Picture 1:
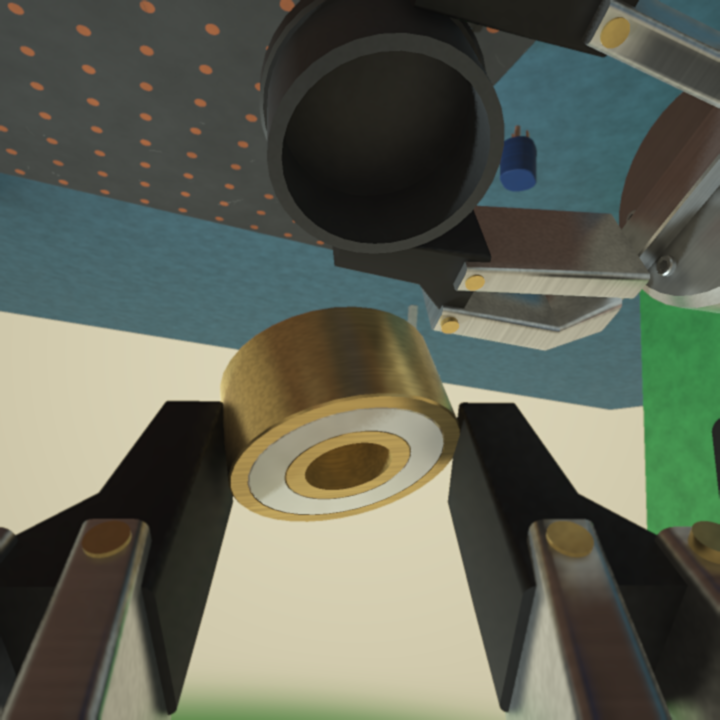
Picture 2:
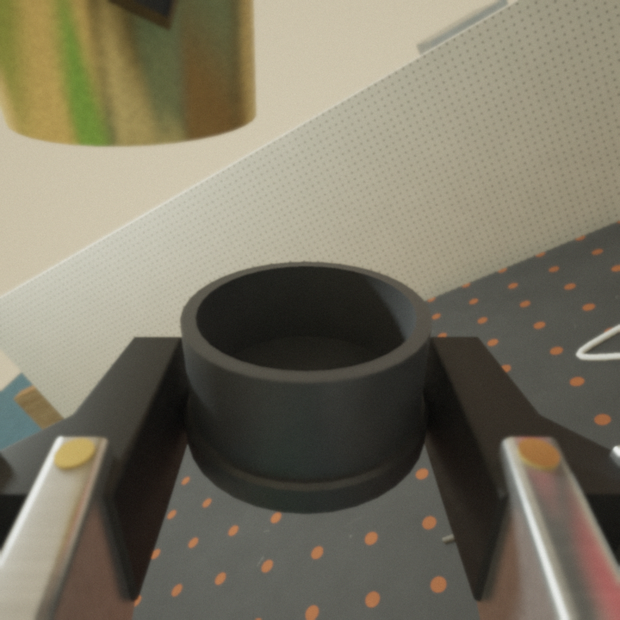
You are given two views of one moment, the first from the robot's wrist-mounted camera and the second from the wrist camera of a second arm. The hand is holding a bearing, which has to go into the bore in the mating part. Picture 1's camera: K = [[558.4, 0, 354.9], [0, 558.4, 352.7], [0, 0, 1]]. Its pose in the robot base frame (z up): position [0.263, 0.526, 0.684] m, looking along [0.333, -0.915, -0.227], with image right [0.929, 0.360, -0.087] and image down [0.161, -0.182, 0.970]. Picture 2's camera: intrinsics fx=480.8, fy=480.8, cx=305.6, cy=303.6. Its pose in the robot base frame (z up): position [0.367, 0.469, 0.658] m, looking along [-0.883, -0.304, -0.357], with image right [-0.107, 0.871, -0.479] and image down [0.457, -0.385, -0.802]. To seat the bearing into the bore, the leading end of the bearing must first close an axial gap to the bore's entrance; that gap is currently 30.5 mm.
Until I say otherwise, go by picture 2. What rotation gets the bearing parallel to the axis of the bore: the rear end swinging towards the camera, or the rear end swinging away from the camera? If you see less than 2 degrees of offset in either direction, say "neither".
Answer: Away

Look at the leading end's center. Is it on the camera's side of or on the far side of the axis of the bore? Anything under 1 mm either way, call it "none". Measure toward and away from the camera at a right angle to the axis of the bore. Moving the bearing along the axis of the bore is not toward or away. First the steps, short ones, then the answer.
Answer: Picture 2: leading end at (138, 111), bore at (306, 308)
Picture 1: leading end at (327, 382), bore at (386, 160)
Let g be the gap along the axis, d the offset away from picture 2's camera, and s the offset to the right in picture 2
s ≈ -24.2 mm
In picture 2 it looks 30.2 mm out along the axis: 0.88 g + 0.46 d + 0.08 s = 30.2
In picture 1 it looks -18.7 mm across the axis (right is positive): -0.94 d + 0.34 s = -18.7
Solving: g = 30.7 mm, d = 11.1 mm
Answer: Far side

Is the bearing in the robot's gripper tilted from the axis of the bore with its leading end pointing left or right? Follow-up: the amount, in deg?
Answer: Left, 1 degree

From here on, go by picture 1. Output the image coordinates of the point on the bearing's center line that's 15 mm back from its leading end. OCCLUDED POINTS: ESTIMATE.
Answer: (346, 458)

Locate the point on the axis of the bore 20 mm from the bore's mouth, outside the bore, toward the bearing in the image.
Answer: (403, 231)

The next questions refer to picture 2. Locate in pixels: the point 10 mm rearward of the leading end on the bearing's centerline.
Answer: (127, 37)

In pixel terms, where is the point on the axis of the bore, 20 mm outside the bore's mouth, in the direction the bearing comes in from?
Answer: (306, 190)

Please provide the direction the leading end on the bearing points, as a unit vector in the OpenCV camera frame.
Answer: [-0.03, 0.82, 0.57]

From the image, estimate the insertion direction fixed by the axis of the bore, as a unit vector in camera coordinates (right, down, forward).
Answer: [0.00, 0.89, 0.46]

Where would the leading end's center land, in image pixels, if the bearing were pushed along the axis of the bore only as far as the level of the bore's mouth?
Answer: (165, 290)

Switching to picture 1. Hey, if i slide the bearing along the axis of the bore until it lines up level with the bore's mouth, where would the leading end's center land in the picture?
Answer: (318, 265)

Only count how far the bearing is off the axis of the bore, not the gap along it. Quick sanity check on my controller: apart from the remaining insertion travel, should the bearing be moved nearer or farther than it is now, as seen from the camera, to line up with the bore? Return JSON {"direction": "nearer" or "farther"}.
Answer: {"direction": "nearer"}

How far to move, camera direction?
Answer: 21.4 mm toward the camera.
